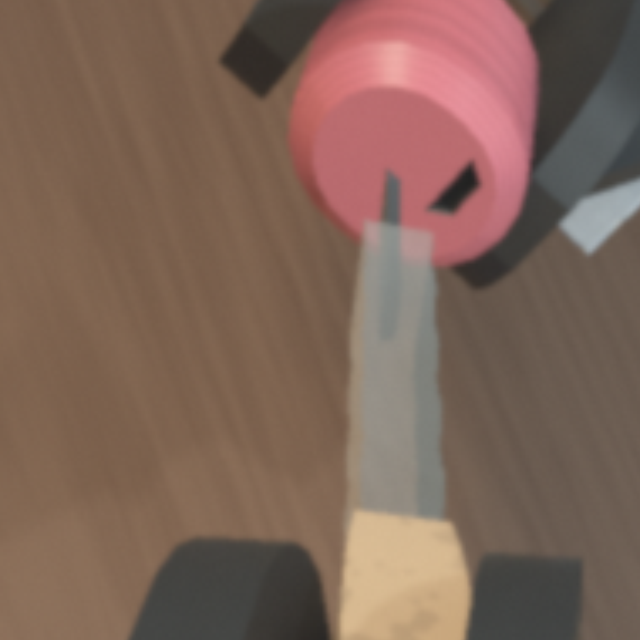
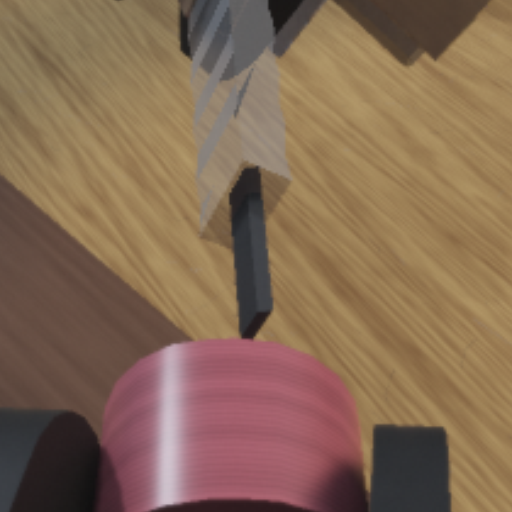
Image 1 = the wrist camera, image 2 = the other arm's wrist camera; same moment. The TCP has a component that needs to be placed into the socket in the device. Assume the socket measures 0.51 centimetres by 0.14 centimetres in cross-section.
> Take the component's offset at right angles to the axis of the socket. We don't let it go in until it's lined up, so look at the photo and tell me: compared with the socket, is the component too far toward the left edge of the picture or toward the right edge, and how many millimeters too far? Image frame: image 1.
Toward the left edge, 4.6 mm
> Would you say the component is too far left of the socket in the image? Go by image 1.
Yes
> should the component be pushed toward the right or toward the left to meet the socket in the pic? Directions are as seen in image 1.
toward the right
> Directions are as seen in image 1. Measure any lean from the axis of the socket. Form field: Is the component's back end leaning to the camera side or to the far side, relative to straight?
The back end leans 6.7° to the camera side.
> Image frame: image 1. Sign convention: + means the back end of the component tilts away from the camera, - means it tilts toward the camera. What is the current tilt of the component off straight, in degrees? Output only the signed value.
-6.7
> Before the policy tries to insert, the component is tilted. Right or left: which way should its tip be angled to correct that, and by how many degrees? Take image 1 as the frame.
Right, 6.3 degrees
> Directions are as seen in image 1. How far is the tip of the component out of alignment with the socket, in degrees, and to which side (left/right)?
6.3 degrees, left
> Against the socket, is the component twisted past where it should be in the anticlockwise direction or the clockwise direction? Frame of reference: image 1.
anticlockwise
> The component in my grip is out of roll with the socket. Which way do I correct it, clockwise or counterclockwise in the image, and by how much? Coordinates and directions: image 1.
Clockwise, by 29.2°.
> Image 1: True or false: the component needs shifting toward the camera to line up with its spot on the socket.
False
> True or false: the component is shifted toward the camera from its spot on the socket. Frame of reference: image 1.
True
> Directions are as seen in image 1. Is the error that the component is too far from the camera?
No
